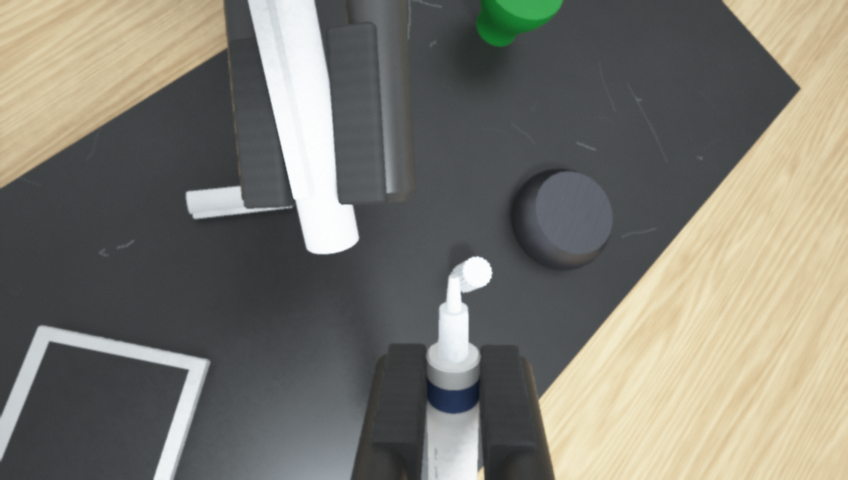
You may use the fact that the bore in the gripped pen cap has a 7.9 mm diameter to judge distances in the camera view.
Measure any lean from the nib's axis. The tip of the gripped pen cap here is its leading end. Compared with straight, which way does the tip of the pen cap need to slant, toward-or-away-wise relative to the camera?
Away from the camera
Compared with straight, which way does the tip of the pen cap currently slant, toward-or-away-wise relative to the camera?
Toward the camera
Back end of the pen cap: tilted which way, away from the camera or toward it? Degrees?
Away from the camera, 2°
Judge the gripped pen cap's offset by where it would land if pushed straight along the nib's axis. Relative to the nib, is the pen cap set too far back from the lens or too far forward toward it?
Too far forward toward the lens, 3 mm.
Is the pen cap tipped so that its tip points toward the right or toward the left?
Its tip points toward the right.
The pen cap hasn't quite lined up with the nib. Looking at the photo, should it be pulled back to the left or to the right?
It should be pulled back to the right.
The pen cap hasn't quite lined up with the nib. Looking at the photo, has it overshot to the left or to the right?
It has overshot to the left.
